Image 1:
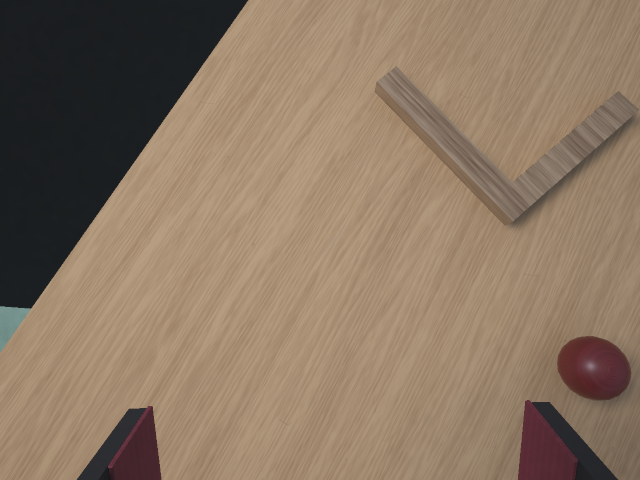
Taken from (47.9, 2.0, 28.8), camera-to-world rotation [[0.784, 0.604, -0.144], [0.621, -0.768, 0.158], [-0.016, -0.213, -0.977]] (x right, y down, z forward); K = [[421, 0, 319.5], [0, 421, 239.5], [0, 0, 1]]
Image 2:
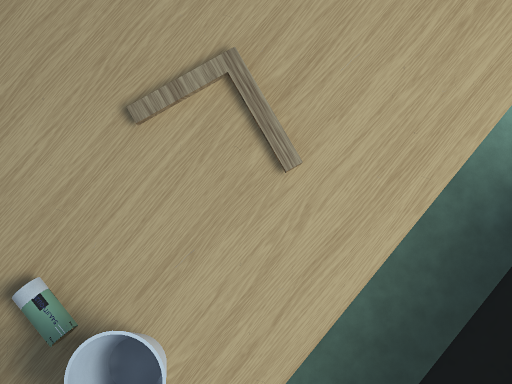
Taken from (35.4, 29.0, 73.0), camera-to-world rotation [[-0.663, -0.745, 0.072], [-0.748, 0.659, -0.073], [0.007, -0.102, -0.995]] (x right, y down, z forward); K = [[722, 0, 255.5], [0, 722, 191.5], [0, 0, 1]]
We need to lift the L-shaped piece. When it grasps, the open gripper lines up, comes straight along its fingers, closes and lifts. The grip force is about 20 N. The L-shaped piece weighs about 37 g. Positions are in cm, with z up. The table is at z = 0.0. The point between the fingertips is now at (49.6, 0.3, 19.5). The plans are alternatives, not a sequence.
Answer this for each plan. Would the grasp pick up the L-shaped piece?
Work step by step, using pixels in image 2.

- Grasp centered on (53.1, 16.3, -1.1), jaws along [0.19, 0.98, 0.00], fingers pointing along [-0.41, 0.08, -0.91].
Open fingertips: (199, 76) and (259, 42)
Their height above the table: -1.1 cm
Way in: a finger hits the L-shaped piece at (195, 68).
Answer: No

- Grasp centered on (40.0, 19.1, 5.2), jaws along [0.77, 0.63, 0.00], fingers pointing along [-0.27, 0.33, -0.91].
Open fingertips: (259, 154) and (335, 167)
Their height above the table: 5.2 cm
Way in: clear.
Between the pads: nothing. They close 3.7 cm short of it.
Answer: No

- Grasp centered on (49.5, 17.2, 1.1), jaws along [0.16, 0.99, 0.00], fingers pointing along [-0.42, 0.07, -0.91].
Open fingertips: (215, 103) and (275, 65)
Their height above the table: 1.1 cm
Way in: clear.
The fingers overlap it by 0.7 cm from their tips.
Width at the pads: 1.9 cm
Once gripped, the pads press on it head-on.
Weight: about 37 g
Center of mass: (224, 101)
The pads can hold that.
Answer: Yes
